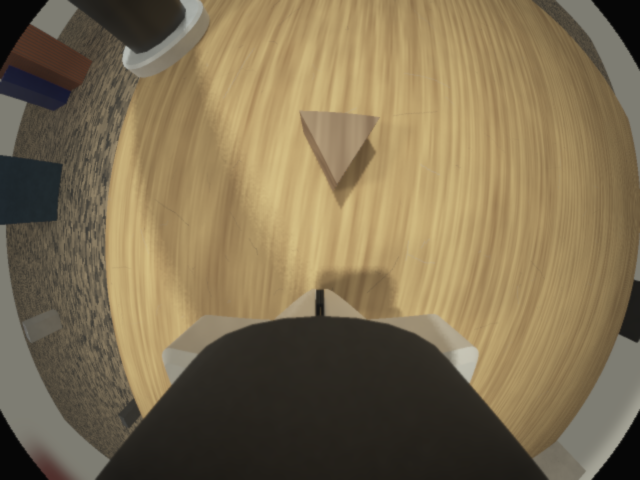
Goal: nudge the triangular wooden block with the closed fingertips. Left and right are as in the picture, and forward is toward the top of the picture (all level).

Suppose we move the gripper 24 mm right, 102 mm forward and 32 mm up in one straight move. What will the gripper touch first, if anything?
The triangular wooden block

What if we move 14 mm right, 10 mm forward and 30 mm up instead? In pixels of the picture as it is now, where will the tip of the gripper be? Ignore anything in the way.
(350, 304)

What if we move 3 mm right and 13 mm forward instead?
(325, 280)

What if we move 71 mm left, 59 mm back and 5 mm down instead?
(227, 365)

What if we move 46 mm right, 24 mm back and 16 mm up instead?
(397, 344)
